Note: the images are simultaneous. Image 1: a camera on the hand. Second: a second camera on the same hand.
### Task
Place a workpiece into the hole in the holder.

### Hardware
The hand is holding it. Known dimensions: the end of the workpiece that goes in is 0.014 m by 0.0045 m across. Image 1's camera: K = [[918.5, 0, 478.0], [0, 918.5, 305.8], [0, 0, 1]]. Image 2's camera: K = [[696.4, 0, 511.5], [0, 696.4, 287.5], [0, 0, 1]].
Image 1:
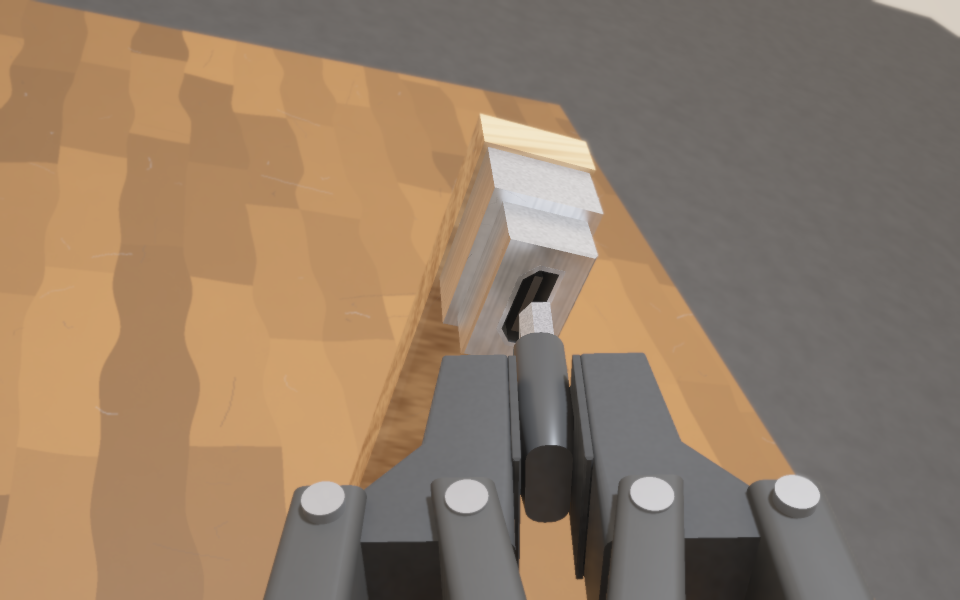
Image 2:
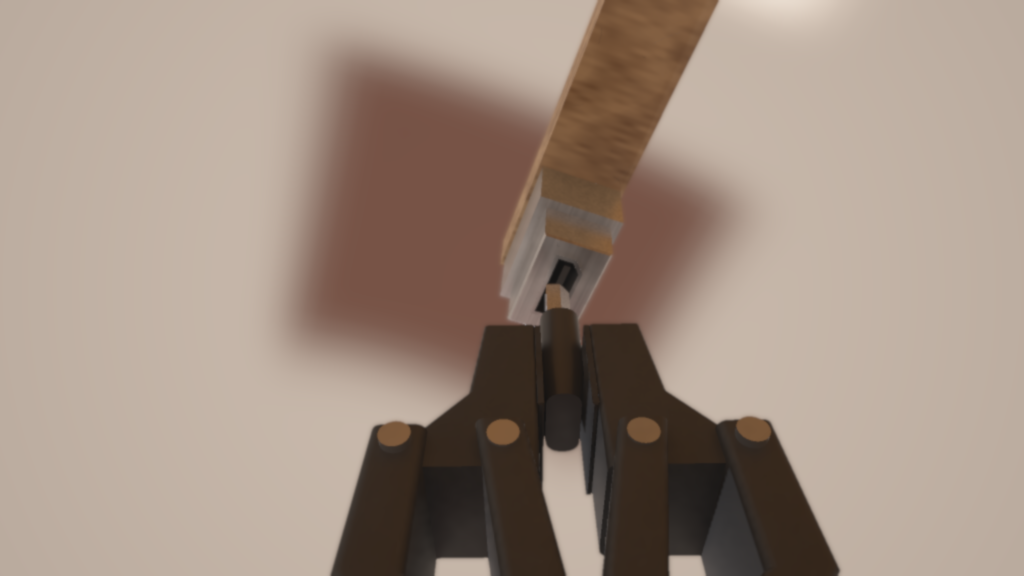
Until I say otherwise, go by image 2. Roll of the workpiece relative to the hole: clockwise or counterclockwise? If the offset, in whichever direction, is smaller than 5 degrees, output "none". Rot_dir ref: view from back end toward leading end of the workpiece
Counterclockwise
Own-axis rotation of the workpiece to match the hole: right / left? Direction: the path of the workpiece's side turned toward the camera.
Right
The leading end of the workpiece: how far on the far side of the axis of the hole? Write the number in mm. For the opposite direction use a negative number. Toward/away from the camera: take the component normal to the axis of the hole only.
0
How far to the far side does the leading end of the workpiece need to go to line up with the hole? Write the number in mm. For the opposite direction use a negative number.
0
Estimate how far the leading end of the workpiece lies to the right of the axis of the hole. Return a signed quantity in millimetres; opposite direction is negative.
0
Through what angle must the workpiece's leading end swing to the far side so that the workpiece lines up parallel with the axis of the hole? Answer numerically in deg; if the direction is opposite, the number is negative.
0
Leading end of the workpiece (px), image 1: x=533, y=338
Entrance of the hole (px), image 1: x=527, y=307
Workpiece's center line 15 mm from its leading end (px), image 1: x=540, y=407
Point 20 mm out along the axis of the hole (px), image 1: x=544, y=394
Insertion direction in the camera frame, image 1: [-0.08, -0.61, 0.79]
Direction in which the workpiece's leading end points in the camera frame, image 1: [-0.02, -0.61, 0.79]
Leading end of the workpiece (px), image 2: x=556, y=311
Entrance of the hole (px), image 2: x=557, y=289
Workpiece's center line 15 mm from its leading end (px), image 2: x=559, y=364
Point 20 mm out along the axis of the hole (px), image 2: x=555, y=355
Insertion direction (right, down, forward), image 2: [0.07, -0.61, 0.79]
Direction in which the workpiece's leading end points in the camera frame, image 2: [0.01, -0.62, 0.79]
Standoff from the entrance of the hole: 7 mm
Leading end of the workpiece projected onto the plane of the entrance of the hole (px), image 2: x=557, y=288
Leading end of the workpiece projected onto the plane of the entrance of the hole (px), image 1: x=527, y=308
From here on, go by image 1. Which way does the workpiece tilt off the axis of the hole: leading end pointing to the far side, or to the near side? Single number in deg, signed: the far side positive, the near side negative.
1
